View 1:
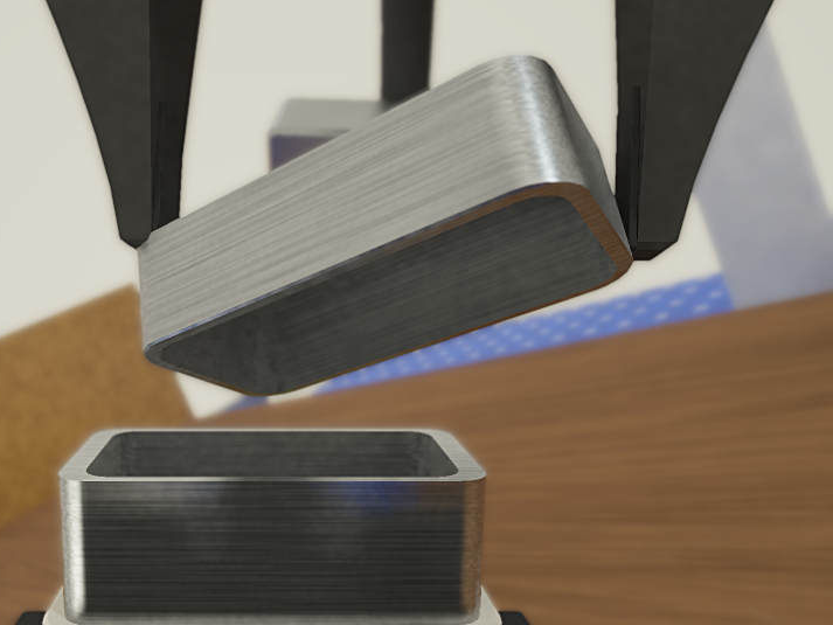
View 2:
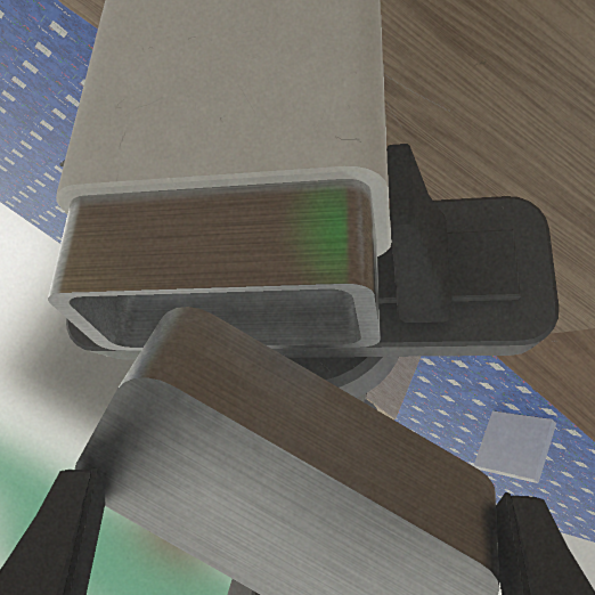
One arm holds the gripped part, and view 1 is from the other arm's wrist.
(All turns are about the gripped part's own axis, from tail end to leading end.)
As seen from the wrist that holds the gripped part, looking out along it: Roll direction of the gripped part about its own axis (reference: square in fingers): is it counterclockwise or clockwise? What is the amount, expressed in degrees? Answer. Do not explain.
clockwise, 25.4°
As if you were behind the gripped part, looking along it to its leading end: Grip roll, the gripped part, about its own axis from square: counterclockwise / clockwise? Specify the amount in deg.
clockwise, 25.4°
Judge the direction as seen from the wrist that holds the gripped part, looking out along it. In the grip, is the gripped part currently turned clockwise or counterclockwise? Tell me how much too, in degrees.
clockwise, 25.4°
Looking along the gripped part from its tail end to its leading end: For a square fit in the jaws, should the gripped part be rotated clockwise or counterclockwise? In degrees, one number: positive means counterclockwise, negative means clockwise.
+25.4
